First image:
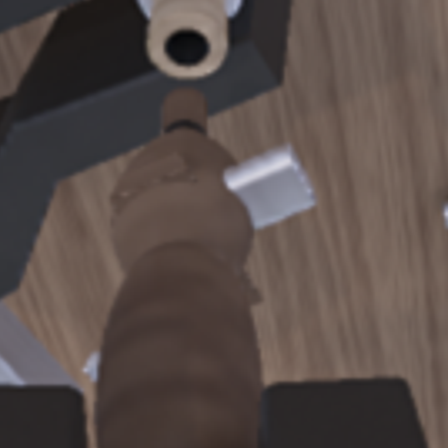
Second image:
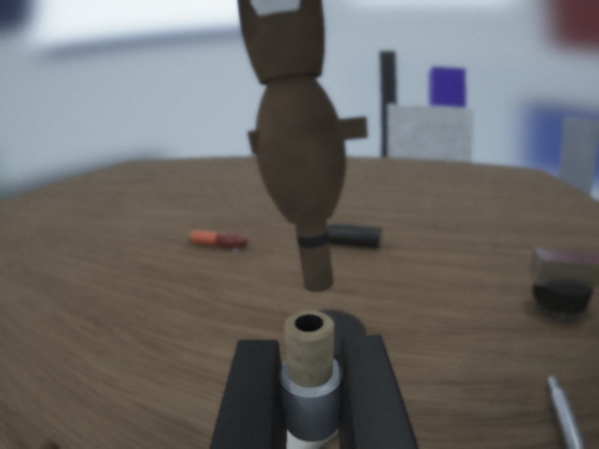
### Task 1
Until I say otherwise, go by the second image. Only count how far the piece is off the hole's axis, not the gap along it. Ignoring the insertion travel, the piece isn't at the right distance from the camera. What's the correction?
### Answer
Move it farther from the camera.
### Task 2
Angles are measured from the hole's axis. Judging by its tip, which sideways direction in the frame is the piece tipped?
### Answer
Right
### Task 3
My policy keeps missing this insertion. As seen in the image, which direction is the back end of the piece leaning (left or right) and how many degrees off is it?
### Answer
Left, 6 degrees
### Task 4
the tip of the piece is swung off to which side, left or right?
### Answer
right
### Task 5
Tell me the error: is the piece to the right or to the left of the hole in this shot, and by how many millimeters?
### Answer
To the right, 1.4 millimeters
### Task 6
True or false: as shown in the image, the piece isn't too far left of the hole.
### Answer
True
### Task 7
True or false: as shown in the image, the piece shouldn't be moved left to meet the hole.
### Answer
False
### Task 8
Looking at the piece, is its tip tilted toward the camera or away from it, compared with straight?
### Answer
toward
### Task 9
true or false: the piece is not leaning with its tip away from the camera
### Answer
true
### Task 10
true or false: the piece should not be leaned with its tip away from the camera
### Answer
false
